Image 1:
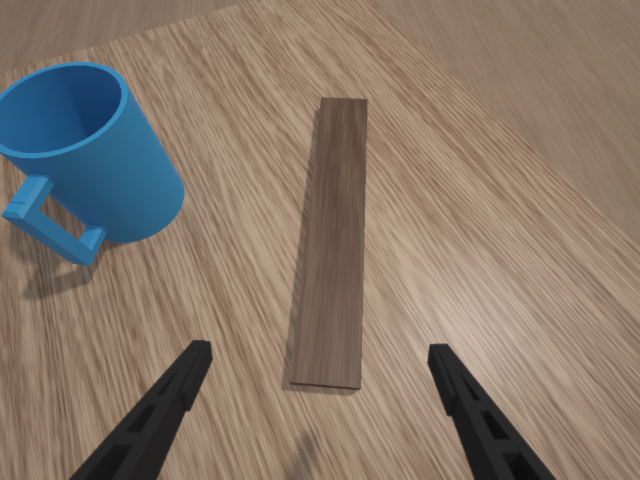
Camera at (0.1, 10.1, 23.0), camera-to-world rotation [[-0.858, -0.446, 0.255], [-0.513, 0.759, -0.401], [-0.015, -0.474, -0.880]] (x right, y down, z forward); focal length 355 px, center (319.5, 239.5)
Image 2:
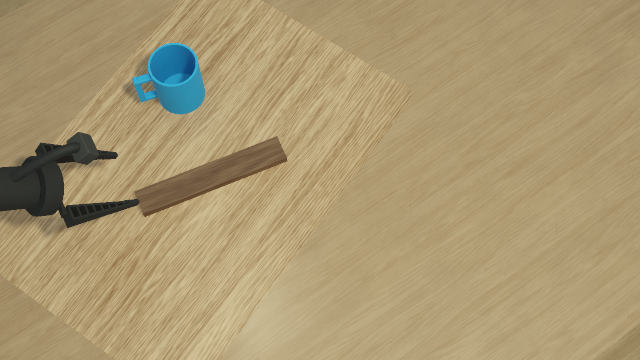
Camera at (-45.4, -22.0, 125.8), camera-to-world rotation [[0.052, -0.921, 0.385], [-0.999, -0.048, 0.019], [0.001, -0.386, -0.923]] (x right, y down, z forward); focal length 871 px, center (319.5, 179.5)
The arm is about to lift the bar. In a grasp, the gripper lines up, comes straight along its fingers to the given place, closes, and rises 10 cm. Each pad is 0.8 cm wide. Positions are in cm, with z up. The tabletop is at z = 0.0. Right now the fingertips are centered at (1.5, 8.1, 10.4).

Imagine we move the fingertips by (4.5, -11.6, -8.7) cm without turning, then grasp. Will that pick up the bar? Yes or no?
No

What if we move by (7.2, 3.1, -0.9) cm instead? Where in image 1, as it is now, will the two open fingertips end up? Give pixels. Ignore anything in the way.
(23, 327) and (214, 330)

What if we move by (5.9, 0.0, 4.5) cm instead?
(3, 207) and (269, 209)

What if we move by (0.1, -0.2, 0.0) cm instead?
(215, 342) and (428, 345)

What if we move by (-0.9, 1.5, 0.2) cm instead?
(203, 403) and (438, 407)
